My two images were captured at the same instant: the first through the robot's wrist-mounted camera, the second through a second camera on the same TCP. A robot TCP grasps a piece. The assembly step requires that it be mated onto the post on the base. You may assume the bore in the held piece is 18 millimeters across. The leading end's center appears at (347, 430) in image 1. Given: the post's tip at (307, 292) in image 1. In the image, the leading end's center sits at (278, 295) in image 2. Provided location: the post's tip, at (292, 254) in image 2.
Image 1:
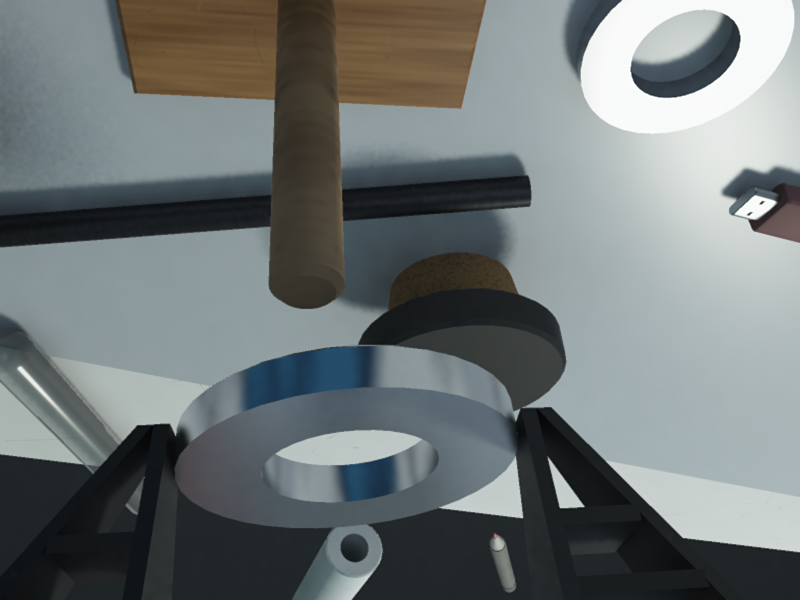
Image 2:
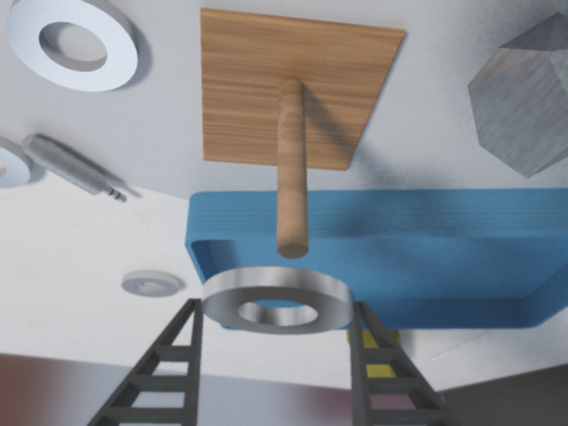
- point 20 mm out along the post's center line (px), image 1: (307, 469)
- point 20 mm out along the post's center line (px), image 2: (293, 332)
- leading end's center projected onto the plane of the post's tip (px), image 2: (278, 243)
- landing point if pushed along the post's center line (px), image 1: (344, 323)

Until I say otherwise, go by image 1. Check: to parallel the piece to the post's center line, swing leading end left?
no

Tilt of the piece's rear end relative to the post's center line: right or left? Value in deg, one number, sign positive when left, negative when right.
-3

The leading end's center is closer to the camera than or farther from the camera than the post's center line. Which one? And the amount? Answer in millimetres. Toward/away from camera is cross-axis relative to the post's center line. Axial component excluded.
farther, 6.2 mm

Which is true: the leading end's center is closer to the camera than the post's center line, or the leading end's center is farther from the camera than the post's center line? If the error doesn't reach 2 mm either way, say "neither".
farther

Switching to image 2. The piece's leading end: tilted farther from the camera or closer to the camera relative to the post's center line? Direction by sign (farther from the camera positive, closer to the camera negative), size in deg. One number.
0

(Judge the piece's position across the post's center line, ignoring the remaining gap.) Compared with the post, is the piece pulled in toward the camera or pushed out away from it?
Pulled in

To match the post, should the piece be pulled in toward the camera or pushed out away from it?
Pushed out
